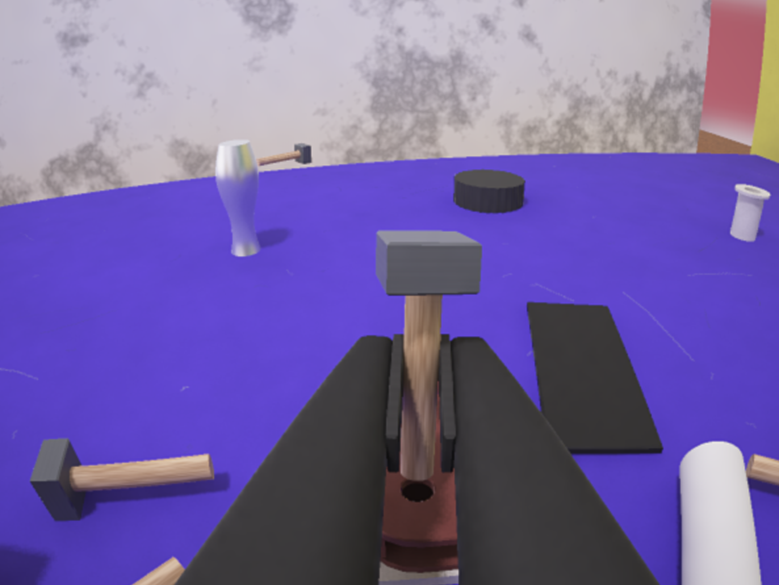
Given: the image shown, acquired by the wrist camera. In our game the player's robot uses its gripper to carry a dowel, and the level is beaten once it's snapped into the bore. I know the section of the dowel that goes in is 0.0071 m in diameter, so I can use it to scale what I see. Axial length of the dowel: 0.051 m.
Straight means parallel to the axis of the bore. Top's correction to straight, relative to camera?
14° toward the camera.

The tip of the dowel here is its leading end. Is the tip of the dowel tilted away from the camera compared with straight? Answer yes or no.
no

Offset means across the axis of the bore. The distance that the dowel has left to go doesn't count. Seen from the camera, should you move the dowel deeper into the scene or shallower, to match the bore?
Deeper

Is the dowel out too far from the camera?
No

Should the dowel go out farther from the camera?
Yes
